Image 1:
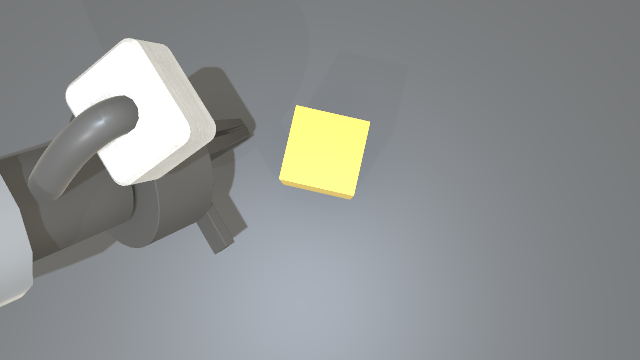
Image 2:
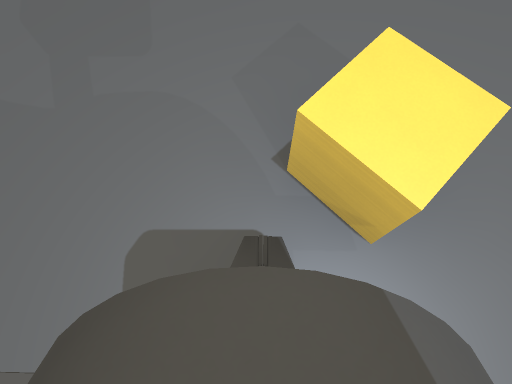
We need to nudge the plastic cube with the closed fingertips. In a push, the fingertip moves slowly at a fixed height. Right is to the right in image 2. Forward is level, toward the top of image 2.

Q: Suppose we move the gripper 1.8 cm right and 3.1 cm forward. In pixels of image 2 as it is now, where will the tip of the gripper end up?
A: (315, 153)

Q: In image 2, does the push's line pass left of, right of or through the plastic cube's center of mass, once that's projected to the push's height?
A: Left of it

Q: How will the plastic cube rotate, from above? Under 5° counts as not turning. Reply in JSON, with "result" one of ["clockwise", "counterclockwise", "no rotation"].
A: {"result": "clockwise"}
